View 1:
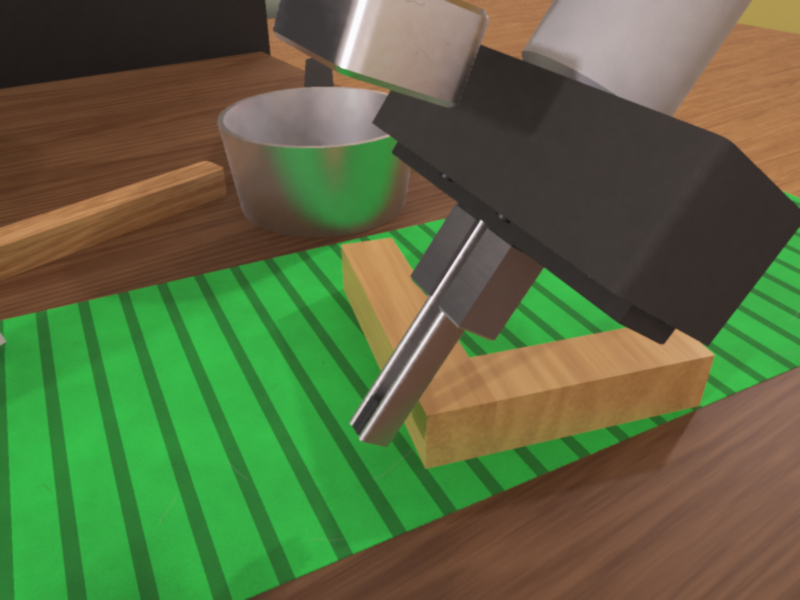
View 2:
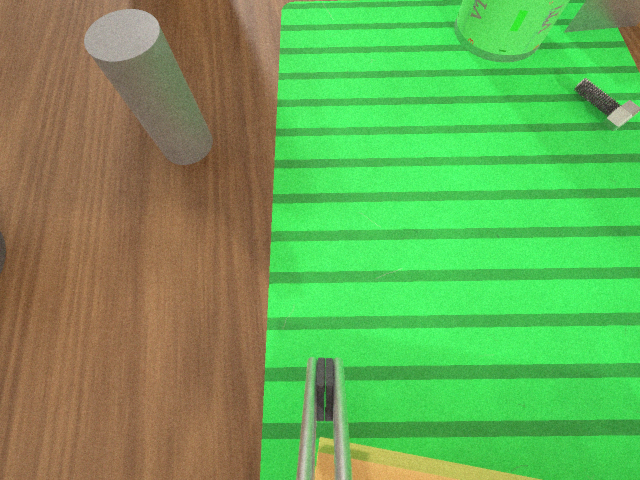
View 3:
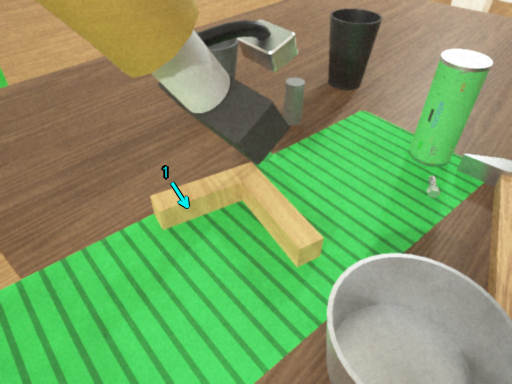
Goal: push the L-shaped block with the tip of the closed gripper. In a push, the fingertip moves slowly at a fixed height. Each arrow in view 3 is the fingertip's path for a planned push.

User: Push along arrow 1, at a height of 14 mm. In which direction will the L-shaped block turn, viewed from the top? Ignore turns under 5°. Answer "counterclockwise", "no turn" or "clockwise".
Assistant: counterclockwise
